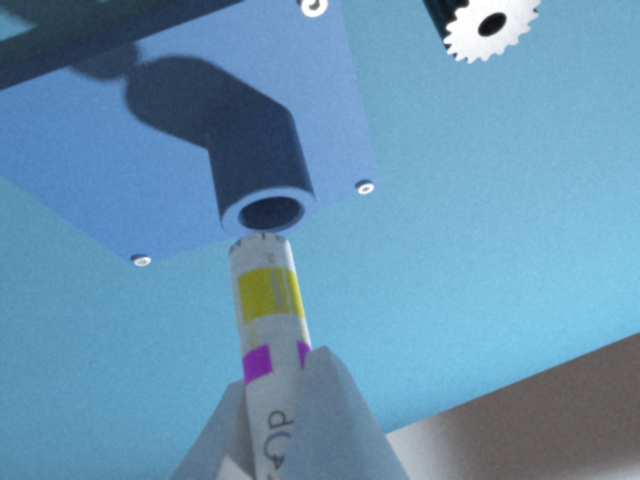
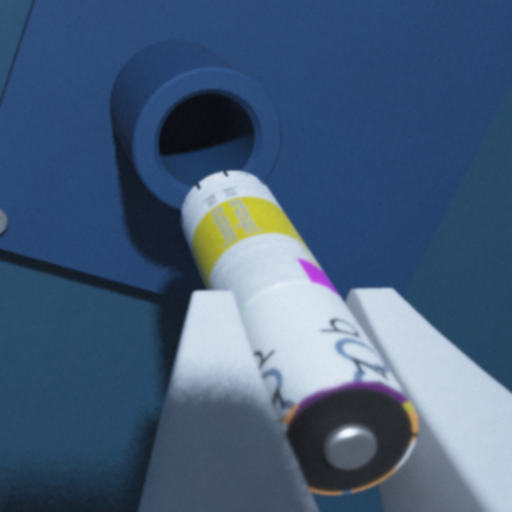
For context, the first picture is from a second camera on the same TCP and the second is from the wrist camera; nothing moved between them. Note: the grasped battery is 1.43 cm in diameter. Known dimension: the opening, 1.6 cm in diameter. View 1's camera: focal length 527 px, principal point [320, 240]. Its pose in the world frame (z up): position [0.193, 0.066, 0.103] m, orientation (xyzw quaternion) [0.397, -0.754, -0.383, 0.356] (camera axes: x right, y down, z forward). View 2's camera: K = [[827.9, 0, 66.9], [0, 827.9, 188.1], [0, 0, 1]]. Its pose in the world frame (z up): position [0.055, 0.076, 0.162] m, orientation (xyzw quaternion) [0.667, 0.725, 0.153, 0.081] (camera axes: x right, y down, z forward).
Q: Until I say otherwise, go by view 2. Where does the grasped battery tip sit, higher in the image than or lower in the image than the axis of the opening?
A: lower

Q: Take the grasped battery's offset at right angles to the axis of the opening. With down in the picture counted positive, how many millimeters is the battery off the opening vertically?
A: 8 mm

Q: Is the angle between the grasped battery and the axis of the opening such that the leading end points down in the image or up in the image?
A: up

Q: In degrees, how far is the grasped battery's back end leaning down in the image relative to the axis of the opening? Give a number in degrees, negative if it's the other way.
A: +5.6

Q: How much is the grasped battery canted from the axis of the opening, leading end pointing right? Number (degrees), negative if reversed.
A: +1.5

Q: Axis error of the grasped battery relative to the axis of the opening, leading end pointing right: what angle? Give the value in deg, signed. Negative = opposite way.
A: +1.5
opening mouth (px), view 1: [270, 216]
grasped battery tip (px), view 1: [258, 249]
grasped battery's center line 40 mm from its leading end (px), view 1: [288, 425]
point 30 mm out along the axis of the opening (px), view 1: [295, 328]
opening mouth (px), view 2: [208, 143]
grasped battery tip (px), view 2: [226, 212]
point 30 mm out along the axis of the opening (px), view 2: [266, 208]
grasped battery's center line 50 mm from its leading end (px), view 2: [347, 442]
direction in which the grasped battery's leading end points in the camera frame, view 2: [-0.06, -0.42, 0.91]
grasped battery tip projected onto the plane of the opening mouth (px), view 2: [207, 187]
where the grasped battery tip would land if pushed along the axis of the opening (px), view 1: [250, 207]

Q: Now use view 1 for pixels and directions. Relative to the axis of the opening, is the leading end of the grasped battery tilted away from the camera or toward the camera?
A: away

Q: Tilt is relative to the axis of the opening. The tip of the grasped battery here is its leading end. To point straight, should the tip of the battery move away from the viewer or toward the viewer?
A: toward
